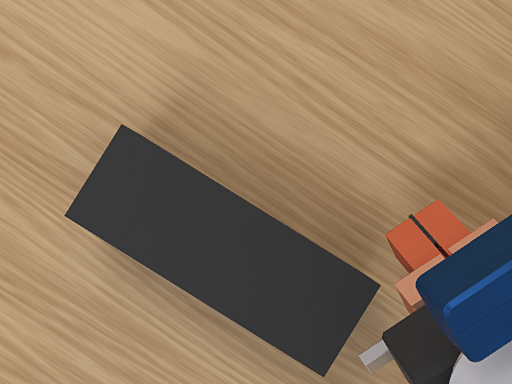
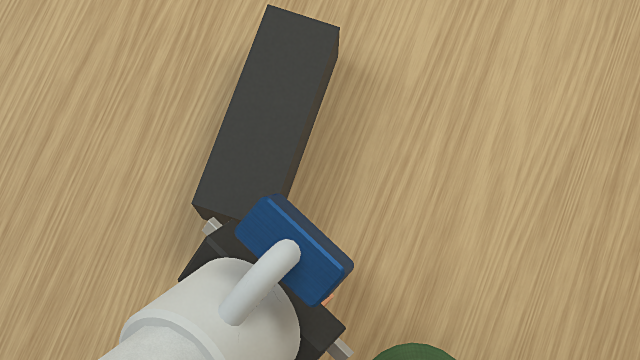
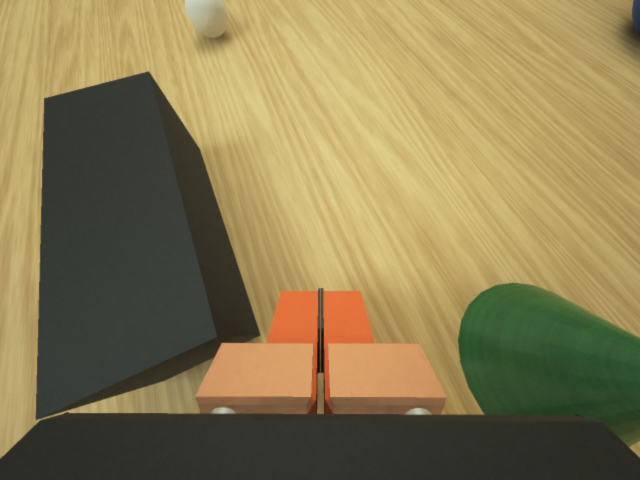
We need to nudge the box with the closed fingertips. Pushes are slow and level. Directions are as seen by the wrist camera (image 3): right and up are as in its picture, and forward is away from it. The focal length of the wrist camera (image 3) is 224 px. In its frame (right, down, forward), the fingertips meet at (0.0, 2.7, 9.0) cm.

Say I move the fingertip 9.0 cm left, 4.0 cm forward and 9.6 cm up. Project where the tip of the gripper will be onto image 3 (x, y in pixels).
(164, 121)

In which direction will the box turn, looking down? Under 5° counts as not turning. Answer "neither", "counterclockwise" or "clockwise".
counterclockwise

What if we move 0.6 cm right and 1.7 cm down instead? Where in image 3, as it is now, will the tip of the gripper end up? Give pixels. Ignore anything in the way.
(335, 349)

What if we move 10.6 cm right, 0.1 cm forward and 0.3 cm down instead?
(581, 314)

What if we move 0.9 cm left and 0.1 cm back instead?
(298, 309)

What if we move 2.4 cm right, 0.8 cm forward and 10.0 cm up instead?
(374, 71)

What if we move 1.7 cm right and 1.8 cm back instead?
(373, 325)
